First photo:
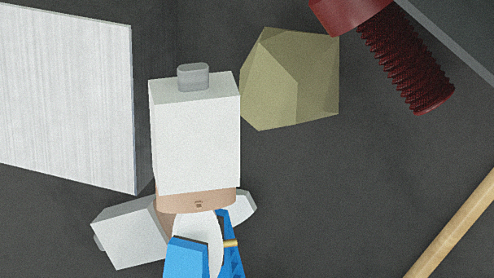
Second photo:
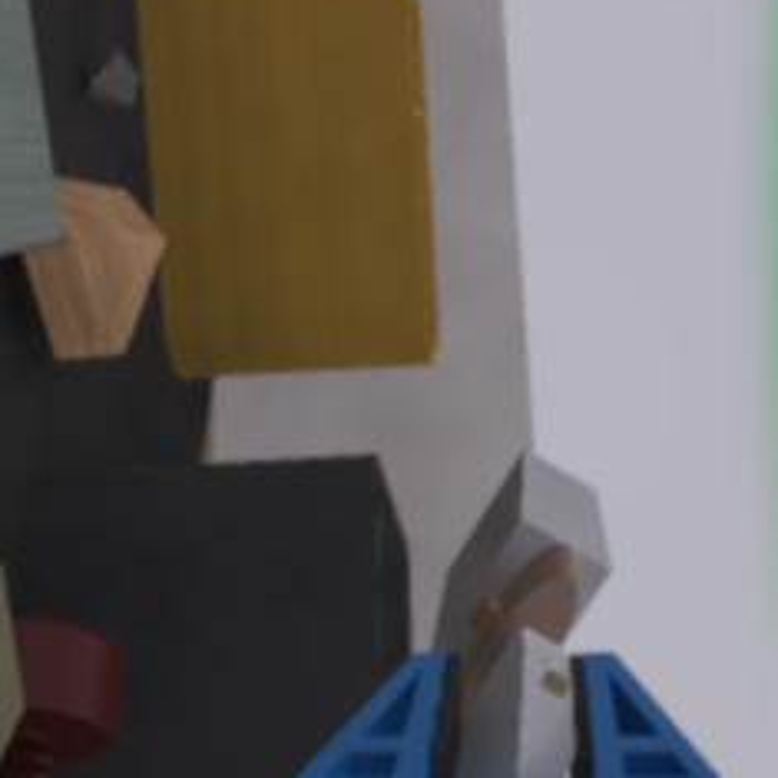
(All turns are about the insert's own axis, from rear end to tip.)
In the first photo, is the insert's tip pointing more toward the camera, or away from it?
toward
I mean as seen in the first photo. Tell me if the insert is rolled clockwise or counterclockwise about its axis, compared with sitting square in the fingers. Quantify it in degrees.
counterclockwise, 31°
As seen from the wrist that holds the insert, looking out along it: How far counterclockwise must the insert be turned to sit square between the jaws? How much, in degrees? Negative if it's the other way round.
31
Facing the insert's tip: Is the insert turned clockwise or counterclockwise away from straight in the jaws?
counterclockwise
